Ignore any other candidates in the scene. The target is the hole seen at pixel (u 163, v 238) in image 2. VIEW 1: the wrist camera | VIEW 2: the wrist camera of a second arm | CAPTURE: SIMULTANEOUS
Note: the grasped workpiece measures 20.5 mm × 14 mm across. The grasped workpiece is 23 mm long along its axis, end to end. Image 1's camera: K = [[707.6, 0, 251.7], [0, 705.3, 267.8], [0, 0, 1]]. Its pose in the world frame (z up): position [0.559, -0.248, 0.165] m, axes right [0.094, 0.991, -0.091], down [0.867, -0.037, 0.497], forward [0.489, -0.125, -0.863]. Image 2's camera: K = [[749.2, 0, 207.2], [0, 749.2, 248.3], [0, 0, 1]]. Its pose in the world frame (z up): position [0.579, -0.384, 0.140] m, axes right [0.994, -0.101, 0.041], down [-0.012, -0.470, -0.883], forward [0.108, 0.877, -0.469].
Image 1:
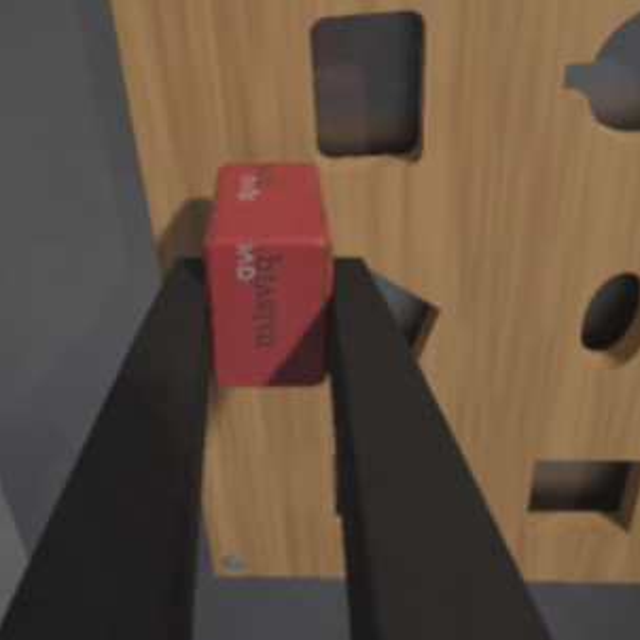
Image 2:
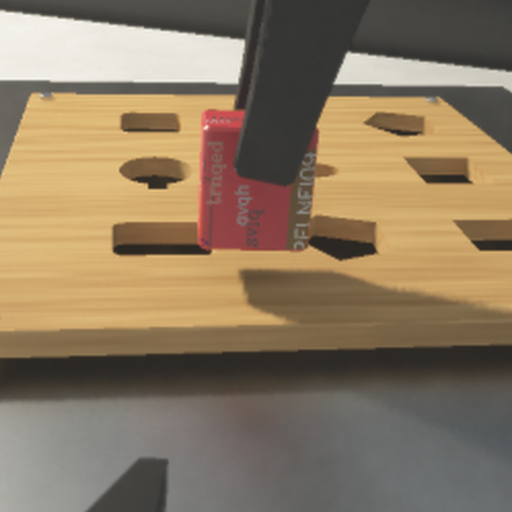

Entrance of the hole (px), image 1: (368, 95)
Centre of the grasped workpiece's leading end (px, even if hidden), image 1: (268, 229)
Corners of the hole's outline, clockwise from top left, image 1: (307, 18), (426, 8), (422, 166), (316, 172)
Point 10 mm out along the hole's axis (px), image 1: (372, 118)
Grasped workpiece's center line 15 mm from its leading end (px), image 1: (268, 283)
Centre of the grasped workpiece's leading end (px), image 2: (251, 237)
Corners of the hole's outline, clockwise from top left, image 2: (112, 222), (210, 221), (218, 254), (111, 255)
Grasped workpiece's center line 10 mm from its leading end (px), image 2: (254, 188)
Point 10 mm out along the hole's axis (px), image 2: (164, 194)
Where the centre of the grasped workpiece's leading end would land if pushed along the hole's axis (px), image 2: (248, 270)
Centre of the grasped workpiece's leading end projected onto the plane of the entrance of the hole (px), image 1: (272, 206)
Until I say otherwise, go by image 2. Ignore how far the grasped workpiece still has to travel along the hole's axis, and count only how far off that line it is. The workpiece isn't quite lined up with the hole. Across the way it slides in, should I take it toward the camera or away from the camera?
away
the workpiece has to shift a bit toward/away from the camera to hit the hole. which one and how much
away, 13 mm
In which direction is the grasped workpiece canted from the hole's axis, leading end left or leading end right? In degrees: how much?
0°
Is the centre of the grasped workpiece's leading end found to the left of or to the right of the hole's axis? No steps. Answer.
Right
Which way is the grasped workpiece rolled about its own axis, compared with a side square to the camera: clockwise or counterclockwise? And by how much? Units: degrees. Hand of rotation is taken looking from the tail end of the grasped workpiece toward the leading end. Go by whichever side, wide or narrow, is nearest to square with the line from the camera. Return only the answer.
6° counterclockwise
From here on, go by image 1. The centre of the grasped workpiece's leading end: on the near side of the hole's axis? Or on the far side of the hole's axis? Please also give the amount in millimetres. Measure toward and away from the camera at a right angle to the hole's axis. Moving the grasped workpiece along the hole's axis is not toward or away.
17 mm to the far side
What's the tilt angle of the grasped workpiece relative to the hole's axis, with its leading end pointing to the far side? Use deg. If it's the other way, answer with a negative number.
0
